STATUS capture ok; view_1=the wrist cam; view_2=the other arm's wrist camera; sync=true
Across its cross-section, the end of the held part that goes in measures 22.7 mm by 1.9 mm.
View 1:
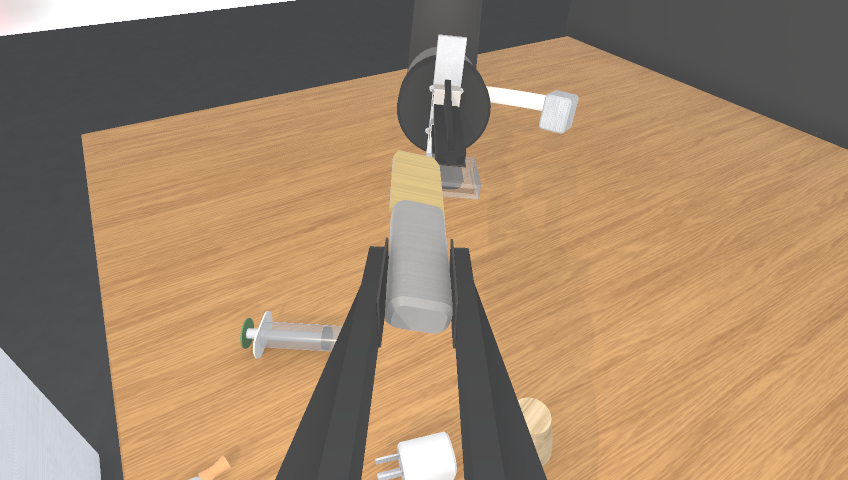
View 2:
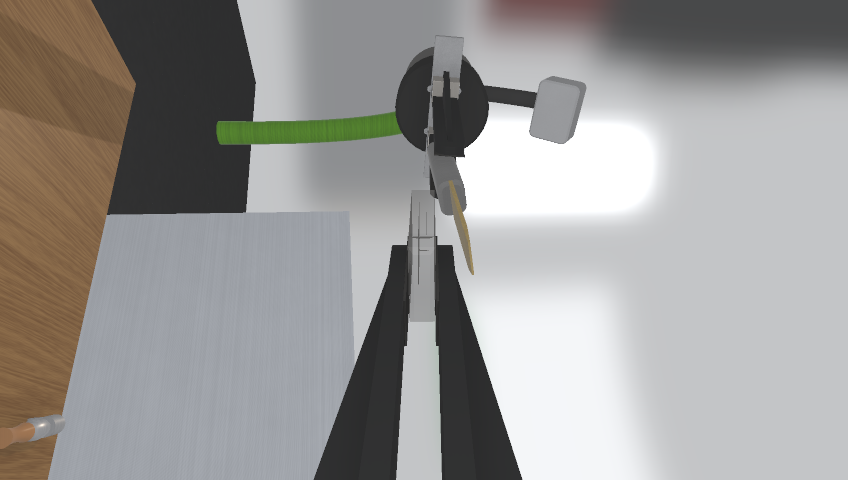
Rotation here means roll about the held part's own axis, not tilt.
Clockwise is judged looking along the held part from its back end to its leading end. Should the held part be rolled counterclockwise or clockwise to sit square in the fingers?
counterclockwise
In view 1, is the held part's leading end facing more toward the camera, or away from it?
away
